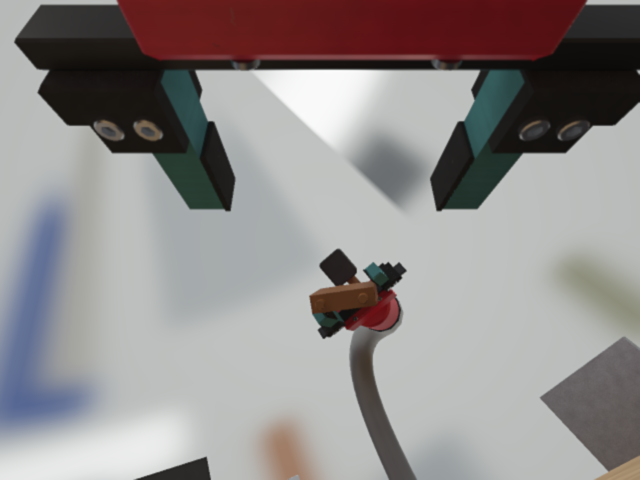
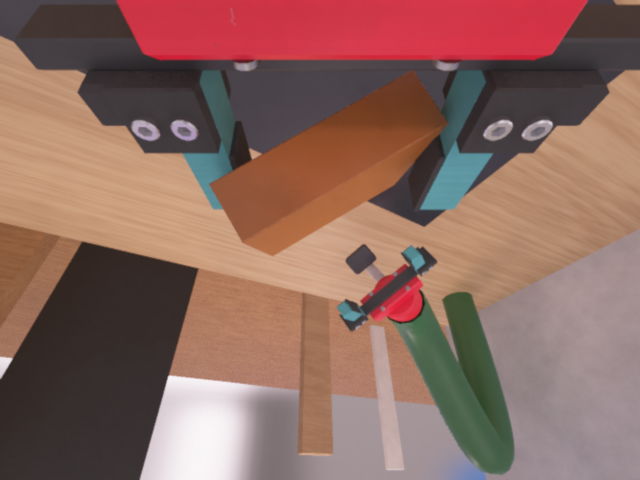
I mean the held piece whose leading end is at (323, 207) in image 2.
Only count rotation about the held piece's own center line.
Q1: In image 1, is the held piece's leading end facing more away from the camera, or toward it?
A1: toward
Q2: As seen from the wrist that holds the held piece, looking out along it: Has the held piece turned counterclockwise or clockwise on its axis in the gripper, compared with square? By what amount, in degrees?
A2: counterclockwise, 31°
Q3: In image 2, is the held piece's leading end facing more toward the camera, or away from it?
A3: away
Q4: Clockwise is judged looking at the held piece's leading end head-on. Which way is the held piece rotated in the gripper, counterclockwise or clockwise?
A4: clockwise
